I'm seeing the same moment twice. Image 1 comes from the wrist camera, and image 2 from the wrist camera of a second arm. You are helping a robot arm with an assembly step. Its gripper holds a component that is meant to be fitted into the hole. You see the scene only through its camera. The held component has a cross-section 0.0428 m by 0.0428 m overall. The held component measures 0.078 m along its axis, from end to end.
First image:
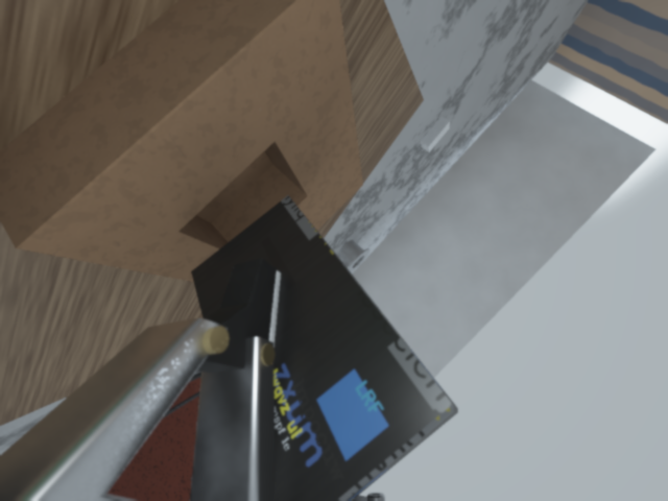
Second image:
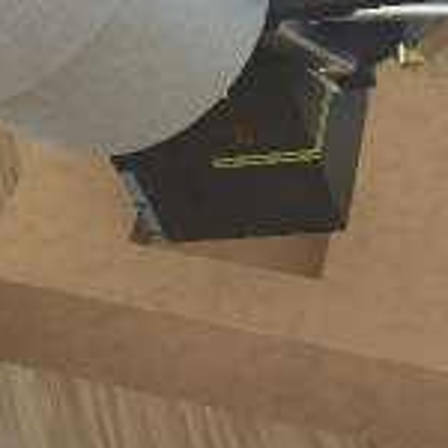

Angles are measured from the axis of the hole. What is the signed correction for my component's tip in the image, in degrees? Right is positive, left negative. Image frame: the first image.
-9°
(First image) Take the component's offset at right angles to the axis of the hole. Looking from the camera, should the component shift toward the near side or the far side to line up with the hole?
Near side
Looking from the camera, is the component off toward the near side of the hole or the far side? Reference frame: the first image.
Far side
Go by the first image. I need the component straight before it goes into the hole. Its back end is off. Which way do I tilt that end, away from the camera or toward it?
Away from the camera.
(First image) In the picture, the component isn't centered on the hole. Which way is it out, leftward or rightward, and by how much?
Leftward, 9 mm
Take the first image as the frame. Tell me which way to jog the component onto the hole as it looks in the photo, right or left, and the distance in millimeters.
Right, 9 millimeters
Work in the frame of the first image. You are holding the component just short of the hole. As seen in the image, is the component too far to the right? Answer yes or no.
No
